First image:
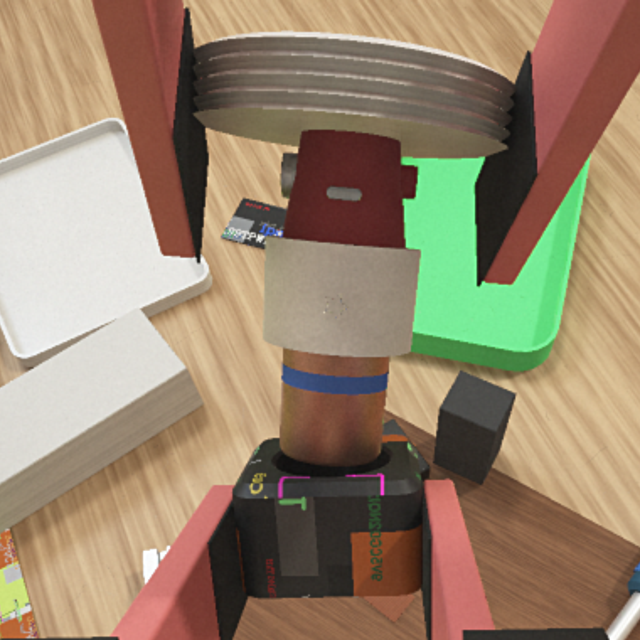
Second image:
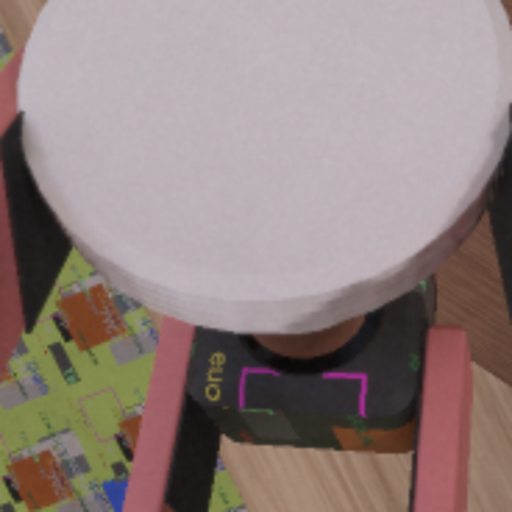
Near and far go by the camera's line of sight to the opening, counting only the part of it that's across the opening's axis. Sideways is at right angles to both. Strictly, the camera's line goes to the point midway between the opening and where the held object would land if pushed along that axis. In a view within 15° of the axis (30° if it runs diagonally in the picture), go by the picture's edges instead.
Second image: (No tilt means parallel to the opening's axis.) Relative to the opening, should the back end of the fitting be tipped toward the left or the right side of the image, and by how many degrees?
Toward the left side, 6 degrees
